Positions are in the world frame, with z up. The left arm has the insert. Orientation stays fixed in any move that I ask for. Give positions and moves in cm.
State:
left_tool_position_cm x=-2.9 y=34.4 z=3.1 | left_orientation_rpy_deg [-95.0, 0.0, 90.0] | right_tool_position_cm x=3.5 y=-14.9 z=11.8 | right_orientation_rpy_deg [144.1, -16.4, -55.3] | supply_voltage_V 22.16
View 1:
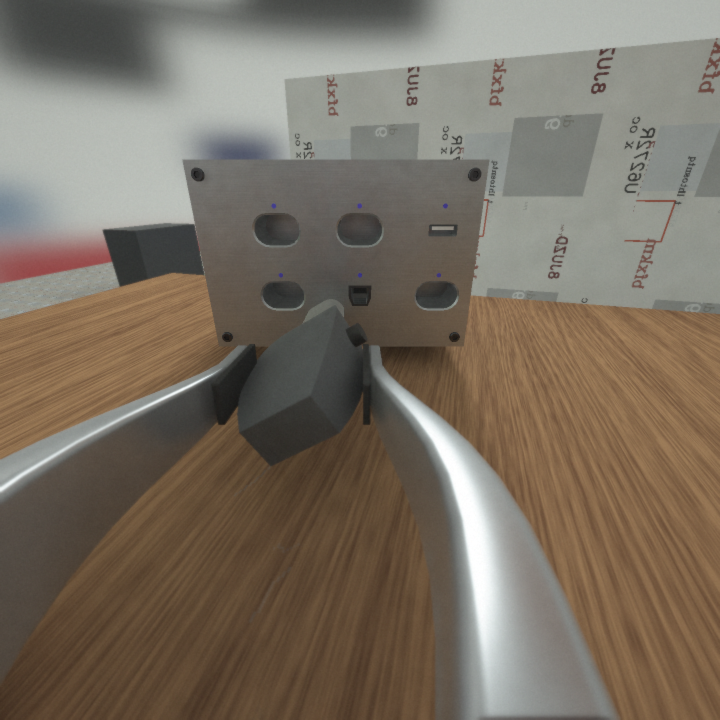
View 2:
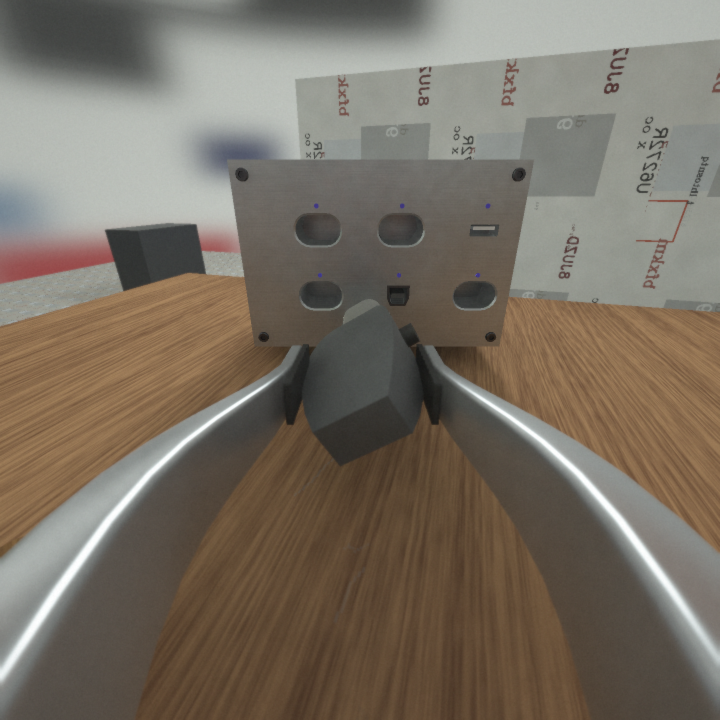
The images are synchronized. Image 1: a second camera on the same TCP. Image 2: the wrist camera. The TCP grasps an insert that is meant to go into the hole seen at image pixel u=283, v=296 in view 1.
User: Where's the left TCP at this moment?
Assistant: x=-2.9 y=34.4 z=3.1

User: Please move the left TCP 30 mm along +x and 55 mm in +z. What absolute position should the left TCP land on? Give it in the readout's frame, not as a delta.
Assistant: x=0.1 y=34.4 z=8.6
